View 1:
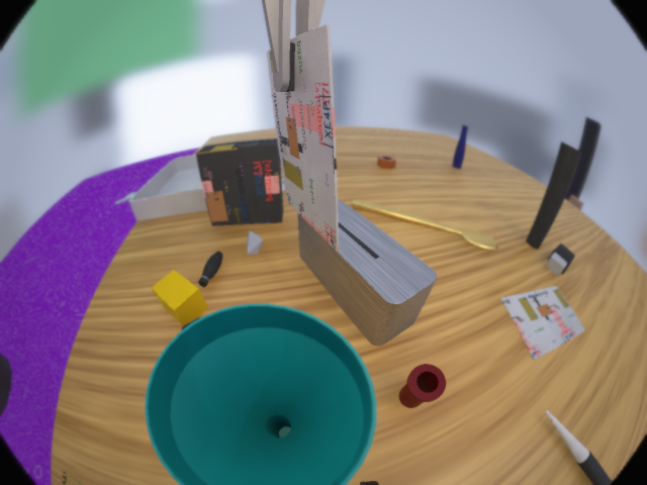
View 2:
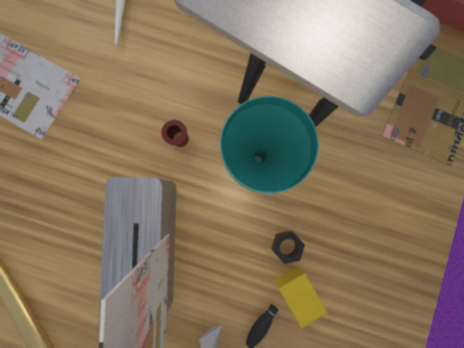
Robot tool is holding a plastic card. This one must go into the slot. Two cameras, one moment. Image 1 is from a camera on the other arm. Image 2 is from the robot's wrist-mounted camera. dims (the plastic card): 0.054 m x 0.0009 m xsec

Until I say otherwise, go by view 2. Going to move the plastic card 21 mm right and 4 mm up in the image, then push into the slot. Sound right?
No. That move goes the wrong way. Swing the plastic card's tail end 5° left, pivoting on its tip. Shift the plastic card 21 mm left and 4 mm up in the image. Then guide it straight in.
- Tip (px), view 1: (308, 222)
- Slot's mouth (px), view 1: (345, 229)
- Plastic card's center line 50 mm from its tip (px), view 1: (297, 123)
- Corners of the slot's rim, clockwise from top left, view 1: (317, 209), (322, 208), (379, 257), (375, 259)
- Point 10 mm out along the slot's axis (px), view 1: (346, 214)
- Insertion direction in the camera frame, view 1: [-0.02, 0.80, 0.60]
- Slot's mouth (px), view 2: (134, 272)
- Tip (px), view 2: (166, 285)
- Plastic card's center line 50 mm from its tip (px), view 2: (142, 338)
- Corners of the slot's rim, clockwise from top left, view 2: (133, 223), (138, 223), (134, 323), (129, 323)
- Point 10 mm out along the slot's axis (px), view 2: (127, 278)
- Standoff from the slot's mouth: 10 mm
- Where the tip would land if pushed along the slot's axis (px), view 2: (171, 279)
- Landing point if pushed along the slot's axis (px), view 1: (308, 237)
